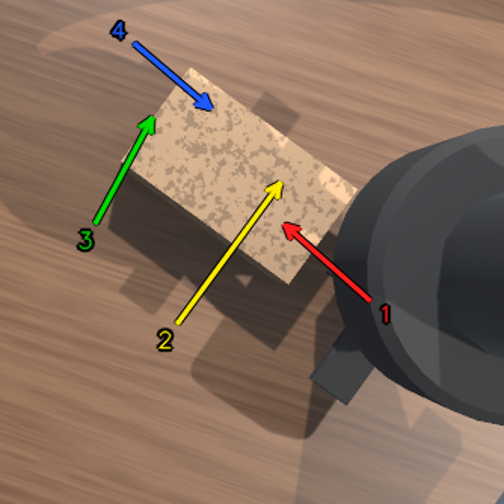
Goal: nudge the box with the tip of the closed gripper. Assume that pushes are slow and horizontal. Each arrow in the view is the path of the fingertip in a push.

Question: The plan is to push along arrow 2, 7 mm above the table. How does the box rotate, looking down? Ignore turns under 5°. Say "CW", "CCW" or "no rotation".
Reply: CCW
